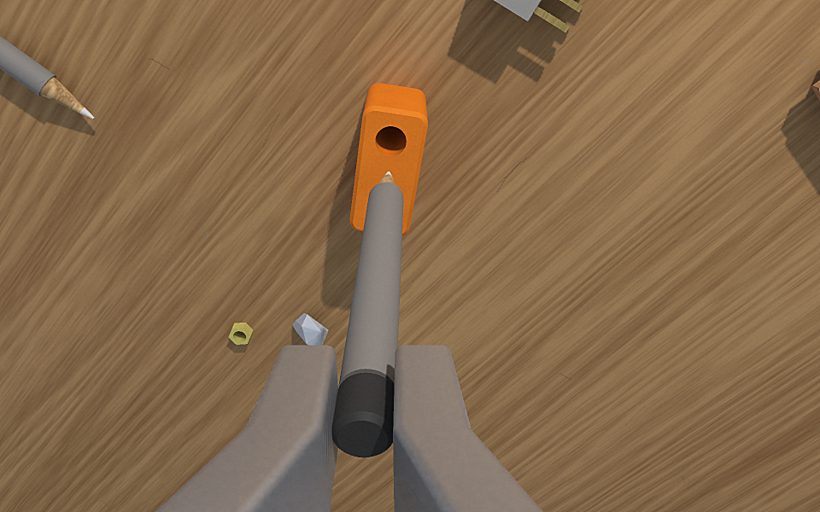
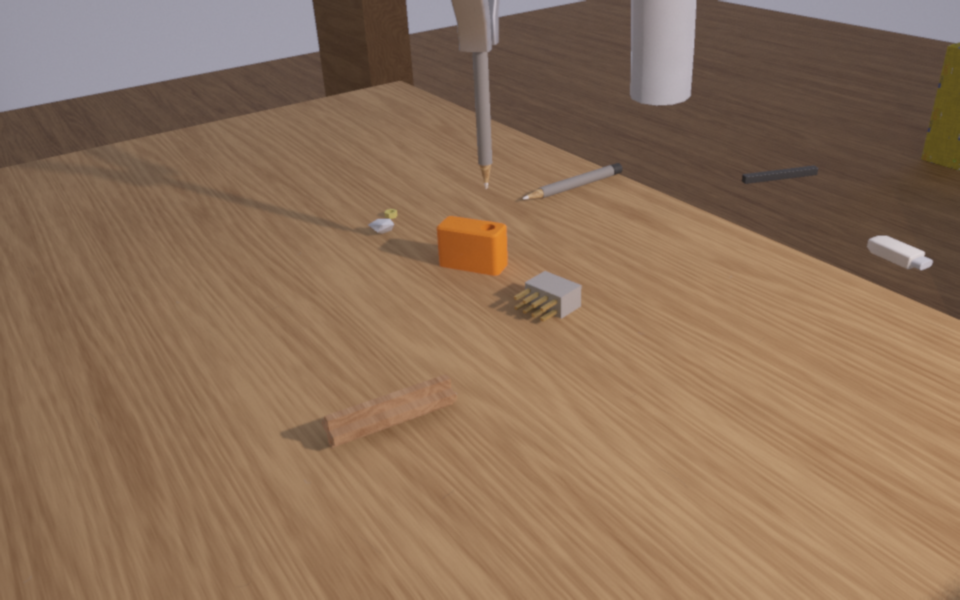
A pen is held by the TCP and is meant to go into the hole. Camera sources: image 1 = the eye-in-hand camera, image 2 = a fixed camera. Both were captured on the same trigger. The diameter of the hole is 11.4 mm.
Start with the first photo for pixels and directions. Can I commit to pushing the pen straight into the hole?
Yes. It's lined up and straight, so slide it straight in.
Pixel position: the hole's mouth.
(390, 141)
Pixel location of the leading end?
(388, 172)
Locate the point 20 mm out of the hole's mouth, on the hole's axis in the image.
(389, 161)
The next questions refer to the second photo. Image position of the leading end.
(486, 188)
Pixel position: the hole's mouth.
(487, 227)
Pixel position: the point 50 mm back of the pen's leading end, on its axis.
(483, 122)
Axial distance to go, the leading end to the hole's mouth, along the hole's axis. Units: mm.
31.2 mm
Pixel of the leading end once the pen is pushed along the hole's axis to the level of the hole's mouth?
(488, 227)
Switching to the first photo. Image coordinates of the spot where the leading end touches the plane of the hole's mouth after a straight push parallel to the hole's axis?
(390, 140)
